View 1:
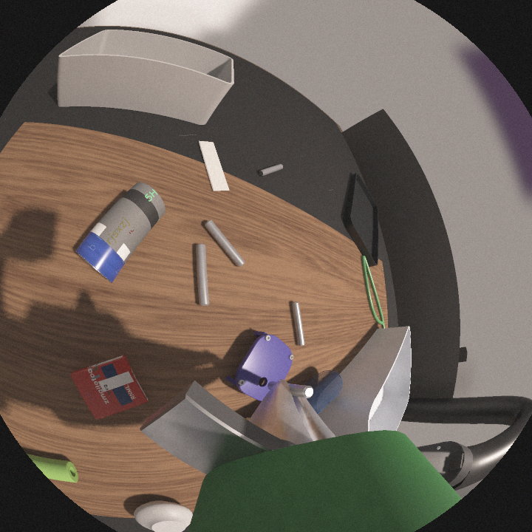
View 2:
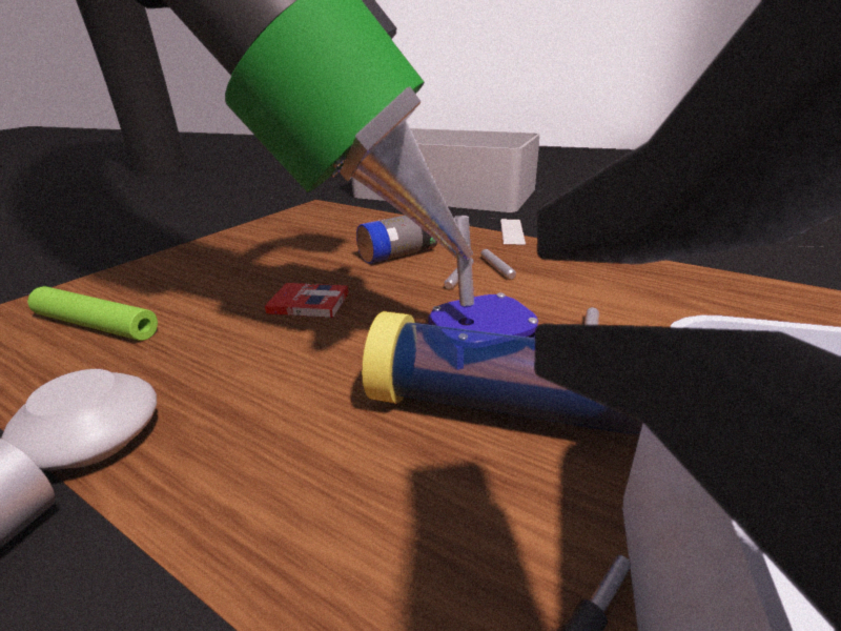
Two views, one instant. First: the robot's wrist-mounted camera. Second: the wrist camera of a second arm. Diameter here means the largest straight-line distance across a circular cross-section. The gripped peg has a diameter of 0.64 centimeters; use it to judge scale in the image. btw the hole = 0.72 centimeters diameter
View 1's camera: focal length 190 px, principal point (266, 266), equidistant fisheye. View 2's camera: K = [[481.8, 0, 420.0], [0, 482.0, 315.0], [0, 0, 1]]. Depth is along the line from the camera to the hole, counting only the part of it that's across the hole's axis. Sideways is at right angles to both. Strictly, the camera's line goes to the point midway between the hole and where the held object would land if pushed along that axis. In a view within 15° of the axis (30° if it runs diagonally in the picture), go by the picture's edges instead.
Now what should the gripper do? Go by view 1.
Tilt the gripped peg's back end 4° toward the bottom of the picture and 17° to the far side, pivoting on its tip. Shift the gripped peg 0.7 mm to the near side. Then guide it straight in.
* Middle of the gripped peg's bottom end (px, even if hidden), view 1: (271, 385)
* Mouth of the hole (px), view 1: (263, 382)
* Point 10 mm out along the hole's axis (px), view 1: (272, 385)
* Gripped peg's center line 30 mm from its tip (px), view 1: (298, 390)
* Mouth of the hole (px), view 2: (466, 321)
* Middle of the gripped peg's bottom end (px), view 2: (467, 306)
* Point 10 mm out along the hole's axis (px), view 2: (466, 301)
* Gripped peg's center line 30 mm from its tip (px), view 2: (462, 237)
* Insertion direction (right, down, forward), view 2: [0.02, 0.88, 0.48]
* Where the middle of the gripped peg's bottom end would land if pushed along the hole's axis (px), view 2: (466, 322)
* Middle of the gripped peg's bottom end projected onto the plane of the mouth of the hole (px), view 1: (263, 382)
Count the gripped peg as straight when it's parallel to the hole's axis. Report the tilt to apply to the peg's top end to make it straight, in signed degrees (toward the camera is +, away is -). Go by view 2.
+16°
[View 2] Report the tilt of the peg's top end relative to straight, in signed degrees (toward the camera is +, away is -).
-16°
